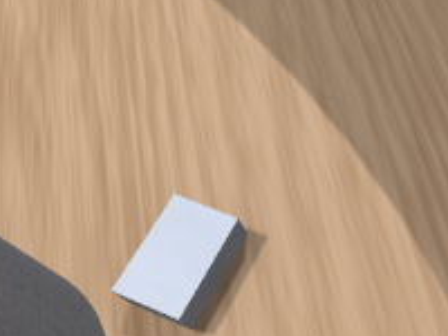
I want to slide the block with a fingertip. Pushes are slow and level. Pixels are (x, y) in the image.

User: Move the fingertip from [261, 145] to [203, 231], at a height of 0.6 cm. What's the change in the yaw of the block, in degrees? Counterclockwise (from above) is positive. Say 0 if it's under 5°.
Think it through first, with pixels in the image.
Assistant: In the image, it goes mostly down.
The center of mass is at [183, 260].
The push's line passes through the center of mass.
Pushing down, through the center of mass, slides it with almost no turn.
Answer: 0
